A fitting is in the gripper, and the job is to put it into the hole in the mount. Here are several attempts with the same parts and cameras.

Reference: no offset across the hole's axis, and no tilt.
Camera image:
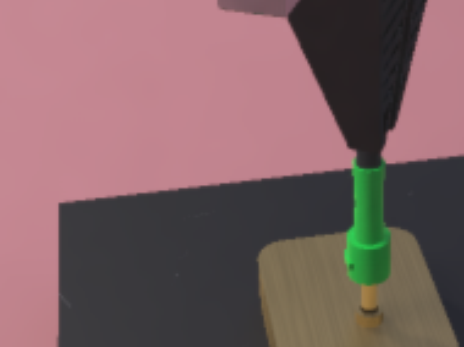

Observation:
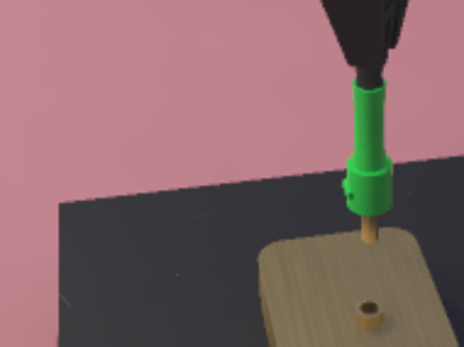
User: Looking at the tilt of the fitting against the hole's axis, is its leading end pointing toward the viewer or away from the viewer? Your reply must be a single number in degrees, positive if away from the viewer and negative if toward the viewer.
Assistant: 0

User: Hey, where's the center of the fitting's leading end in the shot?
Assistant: (369,238)

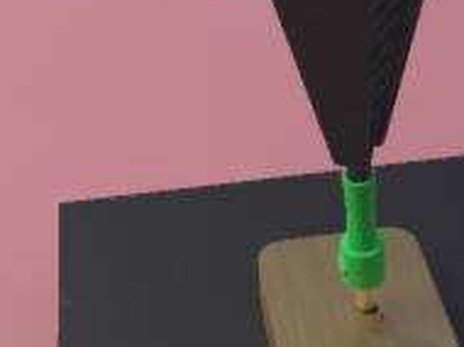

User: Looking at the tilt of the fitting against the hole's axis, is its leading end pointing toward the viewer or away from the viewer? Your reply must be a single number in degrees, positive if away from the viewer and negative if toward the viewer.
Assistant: 6

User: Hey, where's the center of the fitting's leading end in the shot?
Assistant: (366,304)

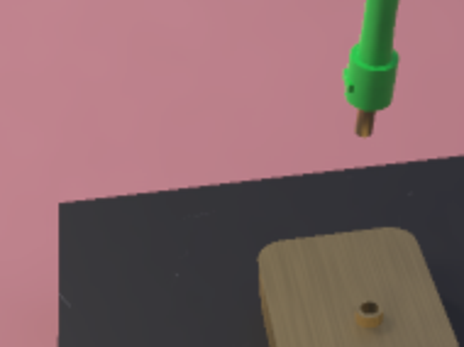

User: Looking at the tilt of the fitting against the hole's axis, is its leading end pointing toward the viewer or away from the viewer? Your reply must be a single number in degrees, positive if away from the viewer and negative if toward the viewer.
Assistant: 9

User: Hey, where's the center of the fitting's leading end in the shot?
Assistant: (363,131)

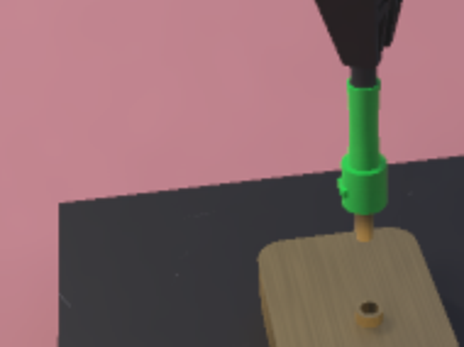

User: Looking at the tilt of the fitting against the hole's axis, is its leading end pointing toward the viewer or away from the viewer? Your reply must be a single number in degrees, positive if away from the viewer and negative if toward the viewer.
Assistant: 0

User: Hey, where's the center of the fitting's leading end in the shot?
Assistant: (364,237)

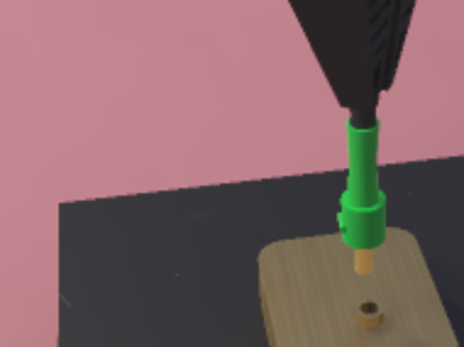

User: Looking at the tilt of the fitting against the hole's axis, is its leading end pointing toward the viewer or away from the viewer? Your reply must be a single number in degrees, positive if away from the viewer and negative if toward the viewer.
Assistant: 0

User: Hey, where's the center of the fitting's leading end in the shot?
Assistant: (364,270)

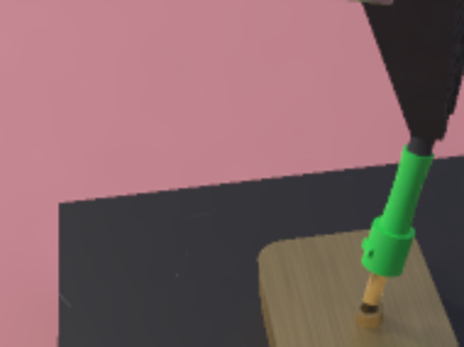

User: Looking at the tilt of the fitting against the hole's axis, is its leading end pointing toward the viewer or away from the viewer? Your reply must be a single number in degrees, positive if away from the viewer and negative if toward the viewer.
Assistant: -9

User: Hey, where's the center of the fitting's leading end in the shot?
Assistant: (370,300)

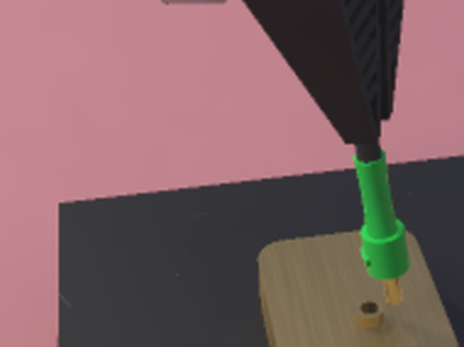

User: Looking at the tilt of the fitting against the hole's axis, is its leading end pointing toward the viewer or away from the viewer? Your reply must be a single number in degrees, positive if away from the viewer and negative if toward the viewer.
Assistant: -2

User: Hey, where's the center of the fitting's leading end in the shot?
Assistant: (394,300)
